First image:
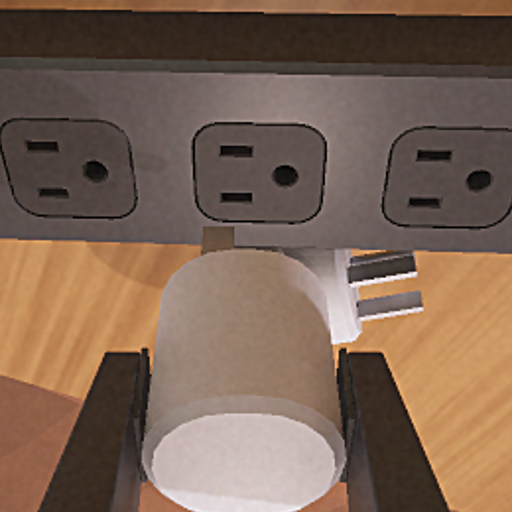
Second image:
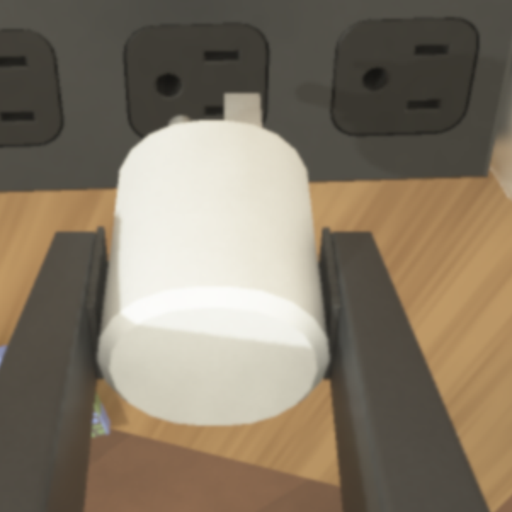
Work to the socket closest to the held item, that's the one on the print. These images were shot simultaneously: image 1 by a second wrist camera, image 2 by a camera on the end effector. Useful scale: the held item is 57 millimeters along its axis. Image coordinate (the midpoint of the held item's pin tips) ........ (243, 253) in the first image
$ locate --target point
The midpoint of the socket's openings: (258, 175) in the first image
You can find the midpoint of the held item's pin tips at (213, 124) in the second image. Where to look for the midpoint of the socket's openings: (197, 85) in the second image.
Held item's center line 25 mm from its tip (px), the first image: (243, 333)
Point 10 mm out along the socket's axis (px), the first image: (257, 203)
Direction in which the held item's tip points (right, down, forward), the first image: [0.01, -0.67, 0.75]
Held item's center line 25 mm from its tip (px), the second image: (213, 215)
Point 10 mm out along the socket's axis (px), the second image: (198, 109)
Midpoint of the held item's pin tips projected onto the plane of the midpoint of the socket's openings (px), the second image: (208, 69)
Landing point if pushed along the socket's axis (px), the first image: (248, 188)
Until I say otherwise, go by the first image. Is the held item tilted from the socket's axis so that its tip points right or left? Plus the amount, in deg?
3° left
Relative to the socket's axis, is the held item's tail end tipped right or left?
Right
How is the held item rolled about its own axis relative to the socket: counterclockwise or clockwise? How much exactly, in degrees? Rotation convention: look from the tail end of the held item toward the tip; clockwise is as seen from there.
0°
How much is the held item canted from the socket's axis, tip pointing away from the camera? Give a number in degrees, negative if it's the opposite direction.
6
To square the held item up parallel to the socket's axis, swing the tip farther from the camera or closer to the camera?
Closer
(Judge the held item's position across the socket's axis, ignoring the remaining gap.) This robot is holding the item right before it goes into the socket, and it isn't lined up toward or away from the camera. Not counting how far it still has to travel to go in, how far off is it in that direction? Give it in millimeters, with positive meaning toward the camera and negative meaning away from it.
-3.7 mm
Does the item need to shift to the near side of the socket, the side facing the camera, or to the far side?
near
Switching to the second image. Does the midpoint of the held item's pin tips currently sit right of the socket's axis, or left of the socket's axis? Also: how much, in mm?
2.5 mm right
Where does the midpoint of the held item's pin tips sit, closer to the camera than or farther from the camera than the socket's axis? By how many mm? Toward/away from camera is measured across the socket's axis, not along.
3.5 mm closer
